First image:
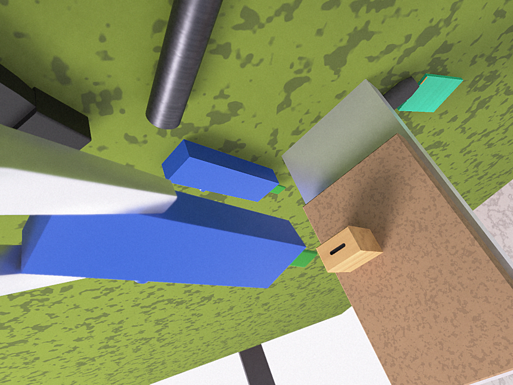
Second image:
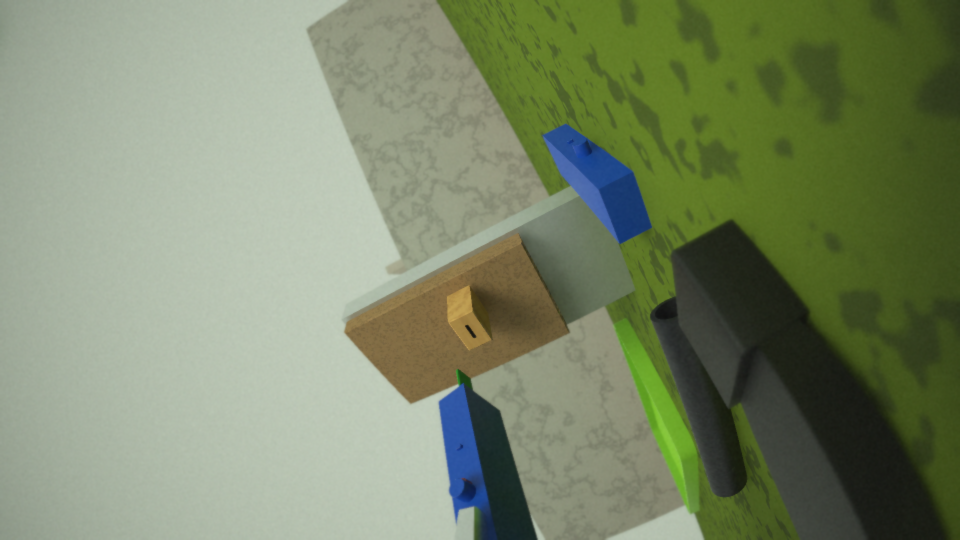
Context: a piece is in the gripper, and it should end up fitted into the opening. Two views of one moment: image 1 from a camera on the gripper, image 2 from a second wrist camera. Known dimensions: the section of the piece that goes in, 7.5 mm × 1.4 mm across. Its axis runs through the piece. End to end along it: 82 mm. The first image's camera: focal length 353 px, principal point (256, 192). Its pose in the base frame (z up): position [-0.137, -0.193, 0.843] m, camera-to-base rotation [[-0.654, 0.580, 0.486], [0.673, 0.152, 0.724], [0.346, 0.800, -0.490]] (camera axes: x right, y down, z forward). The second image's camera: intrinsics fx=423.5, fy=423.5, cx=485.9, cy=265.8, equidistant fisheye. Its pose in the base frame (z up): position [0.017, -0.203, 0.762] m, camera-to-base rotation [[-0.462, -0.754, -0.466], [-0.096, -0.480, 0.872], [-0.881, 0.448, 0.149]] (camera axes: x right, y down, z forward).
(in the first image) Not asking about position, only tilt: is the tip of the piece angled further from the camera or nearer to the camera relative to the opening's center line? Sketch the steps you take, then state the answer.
If it were straight, the piece would be seen about 34° from end-on
It's seen about 37° from end-on
Its tail end leans 37 - 34 = 3° further from the camera, so its tip points nearer to the camera
So: nearer

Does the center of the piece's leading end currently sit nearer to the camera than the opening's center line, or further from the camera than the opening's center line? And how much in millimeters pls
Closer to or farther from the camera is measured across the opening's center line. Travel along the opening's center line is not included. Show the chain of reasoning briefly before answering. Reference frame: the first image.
The first image: tip at (310, 259), opening at (337, 249)
The second image: tip at (463, 374), opening at (470, 331)
Let g be the gap along the axis, d the offset away from the first image's camera, and s the offset downward in the first image
s ≈ 4.1 mm
In the first image it looks 8.8 mm out along the axis: 0.49 g + 0.87 d - 0.03 s = 8.8
In the second image it looks 15.2 mm out along the axis: 0.61 g - 0.78 d - 0.11 s = 15.2
Solving: g = 22.5 mm, d = -2.4 mm
So: 2.4 mm nearer

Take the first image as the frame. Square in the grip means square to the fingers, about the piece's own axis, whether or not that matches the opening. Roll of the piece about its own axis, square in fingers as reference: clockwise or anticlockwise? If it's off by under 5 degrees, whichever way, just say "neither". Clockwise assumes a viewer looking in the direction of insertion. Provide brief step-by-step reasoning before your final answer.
Across its tip, its midline runs from (303, 266) to (317, 252)
Square in the fingers, that would run from (302, 264) to (318, 254)
So it's rolled about 12° anticlockwise
So: anticlockwise
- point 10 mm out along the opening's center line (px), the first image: (323, 248)
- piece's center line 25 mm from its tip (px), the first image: (258, 251)
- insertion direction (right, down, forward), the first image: [0.67, 0.15, 0.72]
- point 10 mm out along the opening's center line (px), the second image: (472, 347)
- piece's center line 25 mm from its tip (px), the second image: (473, 425)
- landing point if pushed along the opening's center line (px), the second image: (460, 336)
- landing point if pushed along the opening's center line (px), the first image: (343, 260)

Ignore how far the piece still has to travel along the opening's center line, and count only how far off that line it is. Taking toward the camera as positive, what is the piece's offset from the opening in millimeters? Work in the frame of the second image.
-2.0 mm

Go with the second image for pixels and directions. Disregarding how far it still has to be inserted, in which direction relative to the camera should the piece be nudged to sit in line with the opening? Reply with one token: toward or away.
toward
